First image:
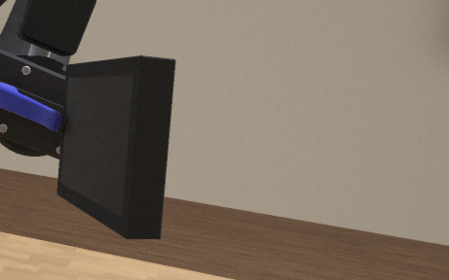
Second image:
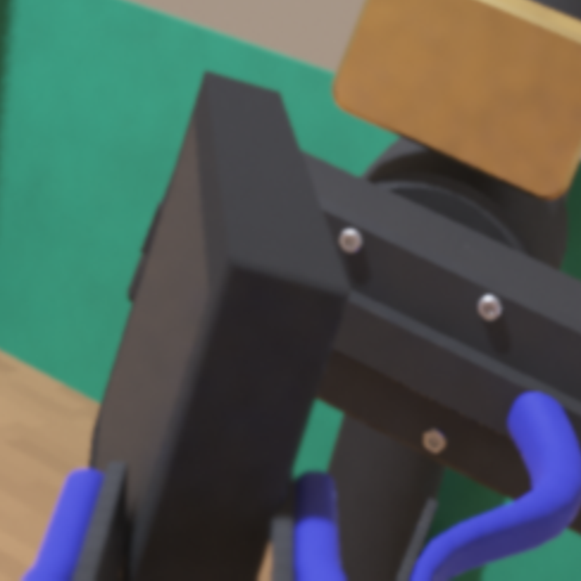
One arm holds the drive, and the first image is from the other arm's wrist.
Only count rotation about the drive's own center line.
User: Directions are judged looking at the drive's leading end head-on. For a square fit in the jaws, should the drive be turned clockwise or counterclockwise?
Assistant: clockwise

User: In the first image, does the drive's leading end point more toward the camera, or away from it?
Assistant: toward

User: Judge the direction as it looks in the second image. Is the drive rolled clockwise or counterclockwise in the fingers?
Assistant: clockwise

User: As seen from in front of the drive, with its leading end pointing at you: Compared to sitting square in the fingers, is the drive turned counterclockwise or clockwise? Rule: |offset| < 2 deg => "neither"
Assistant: counterclockwise

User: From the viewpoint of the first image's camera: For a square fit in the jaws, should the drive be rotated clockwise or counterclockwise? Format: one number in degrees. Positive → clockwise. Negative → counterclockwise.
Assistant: 17.4
